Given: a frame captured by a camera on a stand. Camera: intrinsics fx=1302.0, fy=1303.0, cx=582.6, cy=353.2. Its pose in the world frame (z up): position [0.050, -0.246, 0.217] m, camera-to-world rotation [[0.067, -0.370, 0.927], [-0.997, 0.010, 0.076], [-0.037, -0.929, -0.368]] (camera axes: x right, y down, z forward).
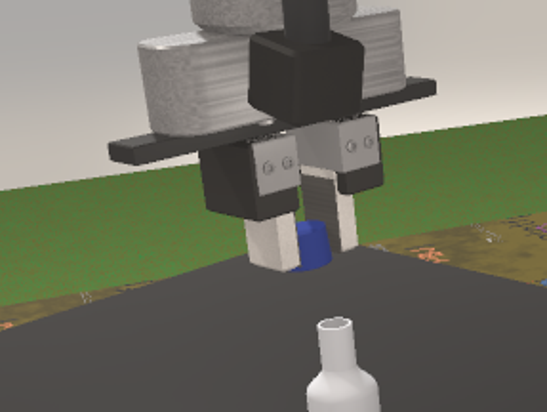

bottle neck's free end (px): [334, 323]
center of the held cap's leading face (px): [307, 263]
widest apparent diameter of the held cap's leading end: 50 px
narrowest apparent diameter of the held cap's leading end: 15 px
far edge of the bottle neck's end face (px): [333, 317]
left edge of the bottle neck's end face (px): [317, 325]
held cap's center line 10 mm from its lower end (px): [301, 236]
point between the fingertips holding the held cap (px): [305, 256]
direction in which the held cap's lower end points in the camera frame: [0.13, 0.91, 0.39]
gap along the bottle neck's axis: 26 mm
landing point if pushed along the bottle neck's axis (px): [316, 332]
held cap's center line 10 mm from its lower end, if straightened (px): [304, 236]
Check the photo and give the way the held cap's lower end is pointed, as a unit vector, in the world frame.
[0.03, -0.09, -1.00]
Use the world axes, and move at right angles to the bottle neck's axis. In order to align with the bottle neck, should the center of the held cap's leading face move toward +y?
no
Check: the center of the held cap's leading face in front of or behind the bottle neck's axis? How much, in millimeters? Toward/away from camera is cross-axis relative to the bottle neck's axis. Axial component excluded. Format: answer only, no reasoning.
in front, 7 mm
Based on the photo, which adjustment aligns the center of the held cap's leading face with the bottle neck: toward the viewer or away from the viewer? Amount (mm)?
away, 7 mm
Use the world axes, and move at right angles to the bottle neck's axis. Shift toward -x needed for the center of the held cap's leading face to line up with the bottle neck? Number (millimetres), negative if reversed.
-9
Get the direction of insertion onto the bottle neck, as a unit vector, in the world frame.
[0.00, 0.00, -1.00]
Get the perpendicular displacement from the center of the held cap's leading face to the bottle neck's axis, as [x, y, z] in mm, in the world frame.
[8.7, -4.7, 0.0]
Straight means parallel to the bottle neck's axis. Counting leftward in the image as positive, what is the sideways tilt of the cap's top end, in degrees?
5.3°
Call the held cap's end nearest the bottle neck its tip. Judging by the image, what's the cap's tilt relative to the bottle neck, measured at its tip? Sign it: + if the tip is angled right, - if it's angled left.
5.3°
